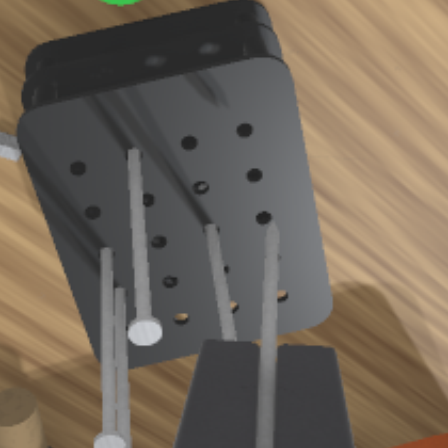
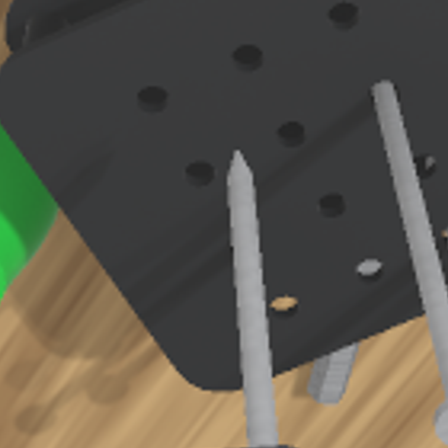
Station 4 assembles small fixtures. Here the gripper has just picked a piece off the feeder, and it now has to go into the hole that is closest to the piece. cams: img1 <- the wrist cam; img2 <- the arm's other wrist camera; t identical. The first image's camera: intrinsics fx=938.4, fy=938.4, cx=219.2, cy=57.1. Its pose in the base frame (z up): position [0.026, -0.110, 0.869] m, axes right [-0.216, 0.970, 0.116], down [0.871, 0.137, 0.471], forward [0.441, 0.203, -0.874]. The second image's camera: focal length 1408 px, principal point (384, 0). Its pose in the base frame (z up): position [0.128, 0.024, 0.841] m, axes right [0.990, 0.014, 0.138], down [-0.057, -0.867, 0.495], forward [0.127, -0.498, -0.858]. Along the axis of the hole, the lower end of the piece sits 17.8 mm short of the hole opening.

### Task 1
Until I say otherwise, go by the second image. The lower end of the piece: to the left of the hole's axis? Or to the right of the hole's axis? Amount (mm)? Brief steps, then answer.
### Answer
Tip at (237, 150), hole at (247, 58)
Gap along the axis ≈ 17.8 mm
Pushed straight in, it lands at (229, 55)
Its miss has a component of 17.7 px to the left
Scale that way ≈ 9.16 px/mm
Offset = 17.7 / 9.16 = 1.9 mm
Answer: left, 1.9 mm
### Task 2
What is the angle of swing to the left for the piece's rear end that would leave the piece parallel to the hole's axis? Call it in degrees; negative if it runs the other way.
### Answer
0
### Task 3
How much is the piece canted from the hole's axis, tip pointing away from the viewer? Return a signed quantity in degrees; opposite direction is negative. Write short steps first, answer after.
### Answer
If it were straight, the piece would be seen about 36° from end-on
It's seen about 47° from end-on
Its rear end leans 47 - 36 = 11° away from the viewer, so its tip points toward the viewer
Answer: -11
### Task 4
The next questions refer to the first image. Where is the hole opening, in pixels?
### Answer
(254, 175)
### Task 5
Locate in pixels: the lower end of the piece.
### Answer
(273, 221)
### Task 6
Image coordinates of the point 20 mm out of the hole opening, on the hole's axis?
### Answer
(269, 236)
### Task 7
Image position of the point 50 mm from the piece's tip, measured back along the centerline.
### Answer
(265, 428)
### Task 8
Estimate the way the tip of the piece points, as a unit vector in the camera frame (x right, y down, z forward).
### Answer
[0.07, -0.44, 0.89]
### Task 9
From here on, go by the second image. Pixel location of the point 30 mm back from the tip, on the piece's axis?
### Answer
(261, 415)
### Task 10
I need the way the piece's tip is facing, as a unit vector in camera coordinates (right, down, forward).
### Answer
[-0.14, -0.65, 0.75]
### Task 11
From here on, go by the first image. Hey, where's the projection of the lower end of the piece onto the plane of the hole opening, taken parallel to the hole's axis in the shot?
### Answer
(259, 168)
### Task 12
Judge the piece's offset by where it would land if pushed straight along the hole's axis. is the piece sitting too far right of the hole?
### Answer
yes
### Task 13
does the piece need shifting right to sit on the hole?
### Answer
no
